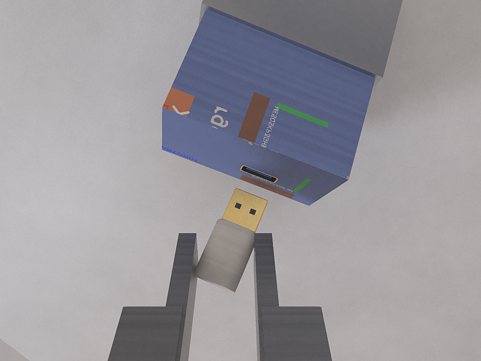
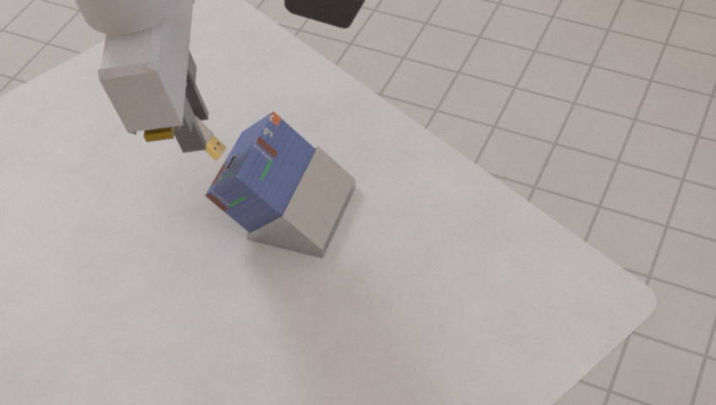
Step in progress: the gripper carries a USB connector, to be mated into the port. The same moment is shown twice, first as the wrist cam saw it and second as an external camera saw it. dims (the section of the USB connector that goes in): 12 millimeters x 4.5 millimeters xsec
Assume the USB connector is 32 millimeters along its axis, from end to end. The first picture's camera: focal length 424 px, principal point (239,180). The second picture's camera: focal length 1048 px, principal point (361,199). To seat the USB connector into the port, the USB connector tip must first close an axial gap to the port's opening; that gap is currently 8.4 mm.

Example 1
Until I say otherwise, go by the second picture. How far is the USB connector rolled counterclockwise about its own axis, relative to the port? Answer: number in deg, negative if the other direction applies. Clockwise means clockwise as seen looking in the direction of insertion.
10

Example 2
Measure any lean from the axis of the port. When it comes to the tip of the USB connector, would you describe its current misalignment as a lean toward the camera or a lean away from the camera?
Toward

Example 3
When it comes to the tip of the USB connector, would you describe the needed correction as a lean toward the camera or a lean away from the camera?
Away
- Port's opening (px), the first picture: (258,174)
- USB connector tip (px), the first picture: (251,195)
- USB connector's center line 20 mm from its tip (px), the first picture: (228,249)
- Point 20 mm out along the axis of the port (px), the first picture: (240,227)
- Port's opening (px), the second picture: (230,162)
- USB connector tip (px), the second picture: (221,154)
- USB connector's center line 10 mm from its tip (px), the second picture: (209,143)
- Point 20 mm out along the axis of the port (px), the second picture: (207,142)
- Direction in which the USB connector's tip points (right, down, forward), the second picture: [0.68, 0.67, 0.30]
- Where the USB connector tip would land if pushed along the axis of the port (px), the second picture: (230,162)
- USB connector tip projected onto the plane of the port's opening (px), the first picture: (259,174)

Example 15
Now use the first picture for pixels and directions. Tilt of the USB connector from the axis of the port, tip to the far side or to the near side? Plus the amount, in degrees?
0 degrees
